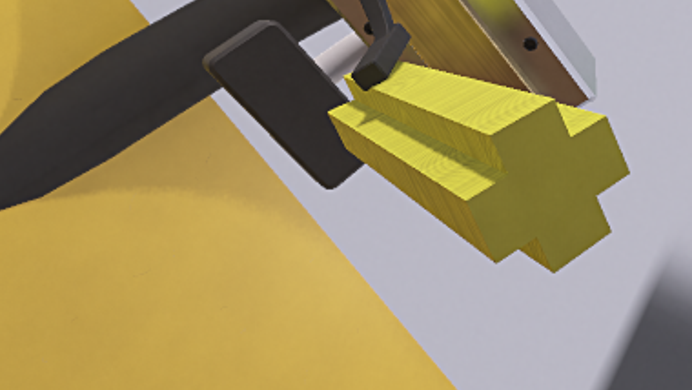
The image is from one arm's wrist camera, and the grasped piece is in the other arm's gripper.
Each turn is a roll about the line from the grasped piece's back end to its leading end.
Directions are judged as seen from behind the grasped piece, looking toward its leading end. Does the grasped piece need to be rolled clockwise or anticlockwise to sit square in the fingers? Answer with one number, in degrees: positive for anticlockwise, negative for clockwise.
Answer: -14
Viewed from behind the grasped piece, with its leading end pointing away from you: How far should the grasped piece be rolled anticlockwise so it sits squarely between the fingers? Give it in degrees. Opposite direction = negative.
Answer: -14
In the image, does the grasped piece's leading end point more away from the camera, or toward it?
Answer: Toward
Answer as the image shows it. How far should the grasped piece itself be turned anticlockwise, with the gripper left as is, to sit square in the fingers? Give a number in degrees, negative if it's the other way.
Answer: 14
